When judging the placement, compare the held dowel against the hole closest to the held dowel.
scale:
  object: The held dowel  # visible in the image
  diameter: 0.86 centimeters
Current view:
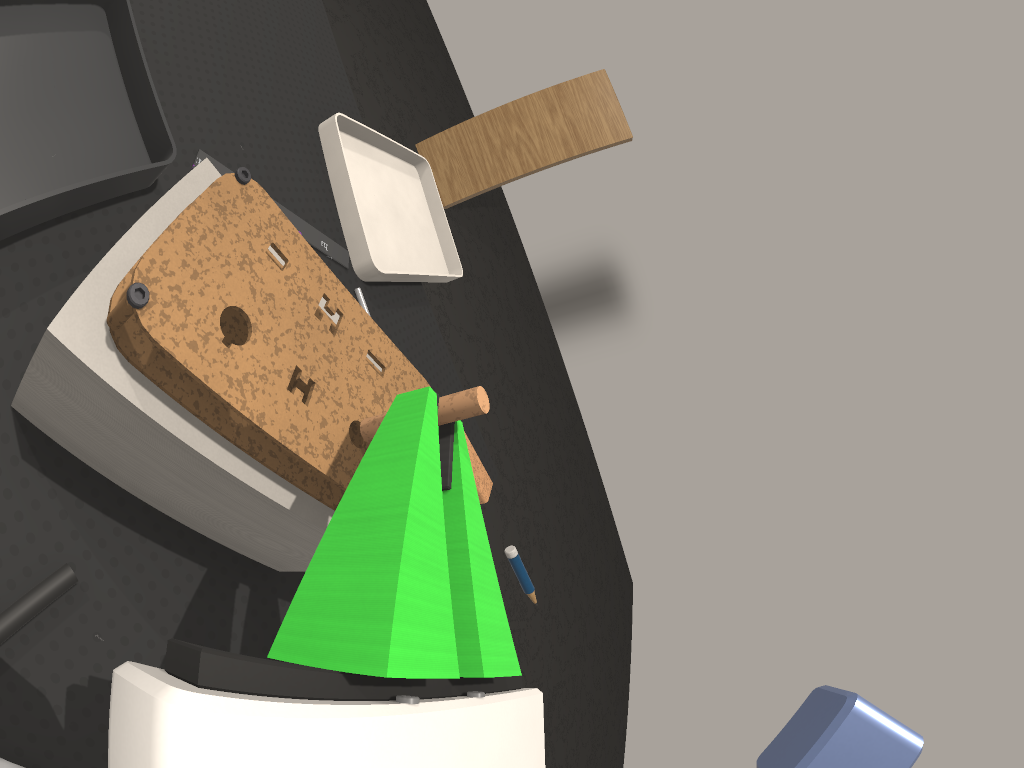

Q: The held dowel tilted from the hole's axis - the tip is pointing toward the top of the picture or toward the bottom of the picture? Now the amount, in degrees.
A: 0°

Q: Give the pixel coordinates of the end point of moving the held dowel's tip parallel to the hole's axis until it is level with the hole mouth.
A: [359, 433]

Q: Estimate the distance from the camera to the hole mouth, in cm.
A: 16.1 cm

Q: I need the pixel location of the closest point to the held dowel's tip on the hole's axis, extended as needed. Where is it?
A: [367, 432]

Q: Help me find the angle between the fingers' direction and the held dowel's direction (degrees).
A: 90

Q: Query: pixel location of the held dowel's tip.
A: [367, 430]

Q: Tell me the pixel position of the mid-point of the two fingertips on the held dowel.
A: [431, 406]

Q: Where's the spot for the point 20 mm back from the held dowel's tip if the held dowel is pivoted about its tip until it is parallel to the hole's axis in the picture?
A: [414, 418]

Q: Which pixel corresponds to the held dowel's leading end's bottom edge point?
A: [371, 442]

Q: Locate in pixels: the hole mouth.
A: [358, 434]

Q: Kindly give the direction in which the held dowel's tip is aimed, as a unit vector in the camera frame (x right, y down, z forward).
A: [-0.92, 0.25, 0.31]
